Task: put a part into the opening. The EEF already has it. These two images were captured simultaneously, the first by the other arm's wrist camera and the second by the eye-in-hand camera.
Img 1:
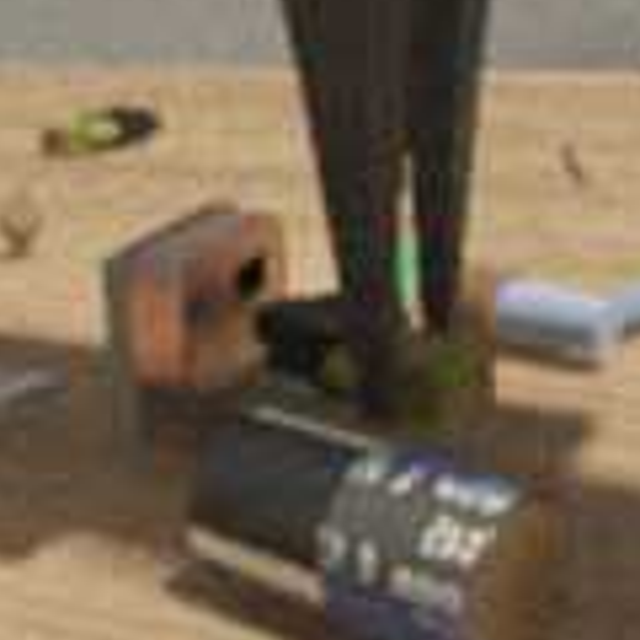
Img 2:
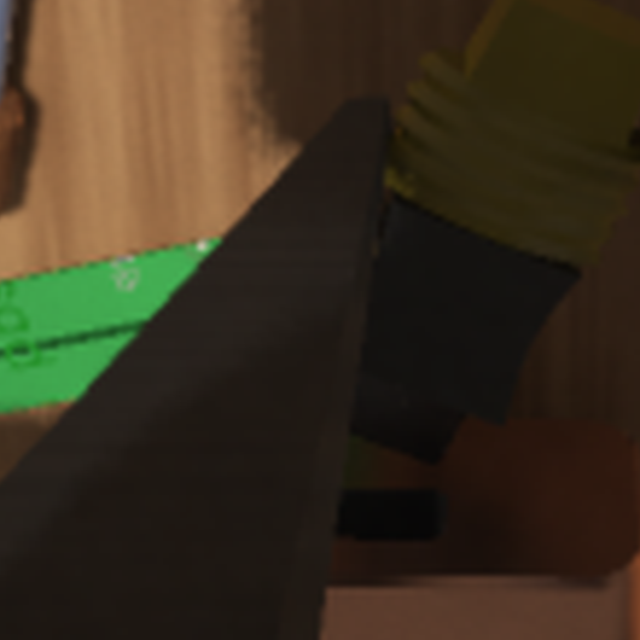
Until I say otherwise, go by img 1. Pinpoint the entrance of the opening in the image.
(251, 277)
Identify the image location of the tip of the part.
(277, 316)
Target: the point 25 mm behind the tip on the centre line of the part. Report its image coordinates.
(365, 352)
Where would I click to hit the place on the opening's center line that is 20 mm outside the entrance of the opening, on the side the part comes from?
(345, 284)
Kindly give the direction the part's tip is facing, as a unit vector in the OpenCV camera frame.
[-0.64, -0.30, 0.71]
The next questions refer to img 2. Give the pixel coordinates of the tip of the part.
(383, 427)
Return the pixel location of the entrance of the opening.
(376, 513)
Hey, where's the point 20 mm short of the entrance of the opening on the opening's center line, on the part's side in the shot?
(370, 346)
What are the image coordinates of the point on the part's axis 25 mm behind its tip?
(479, 229)
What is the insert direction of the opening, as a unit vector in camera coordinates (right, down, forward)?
[0.00, 0.92, 0.38]
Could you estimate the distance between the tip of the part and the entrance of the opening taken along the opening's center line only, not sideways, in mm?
5.2
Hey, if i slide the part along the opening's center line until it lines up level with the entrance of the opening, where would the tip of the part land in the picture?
(384, 468)
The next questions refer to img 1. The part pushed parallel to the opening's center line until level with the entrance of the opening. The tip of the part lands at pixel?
(253, 314)
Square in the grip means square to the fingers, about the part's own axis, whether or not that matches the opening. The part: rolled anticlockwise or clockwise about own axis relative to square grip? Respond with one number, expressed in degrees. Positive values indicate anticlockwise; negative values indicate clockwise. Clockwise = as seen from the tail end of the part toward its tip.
1
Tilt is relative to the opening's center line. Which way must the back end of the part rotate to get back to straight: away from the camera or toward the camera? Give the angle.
Away from the camera, 22°
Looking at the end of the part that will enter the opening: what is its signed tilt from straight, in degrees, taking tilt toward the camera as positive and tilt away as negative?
-22°
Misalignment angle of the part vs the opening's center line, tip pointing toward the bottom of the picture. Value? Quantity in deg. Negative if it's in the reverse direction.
-11
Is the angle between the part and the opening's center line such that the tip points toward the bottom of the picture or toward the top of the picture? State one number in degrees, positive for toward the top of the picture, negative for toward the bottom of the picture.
11
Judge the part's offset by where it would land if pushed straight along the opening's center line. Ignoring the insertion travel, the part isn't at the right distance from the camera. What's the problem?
It's too far from the camera.
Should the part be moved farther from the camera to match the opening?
No
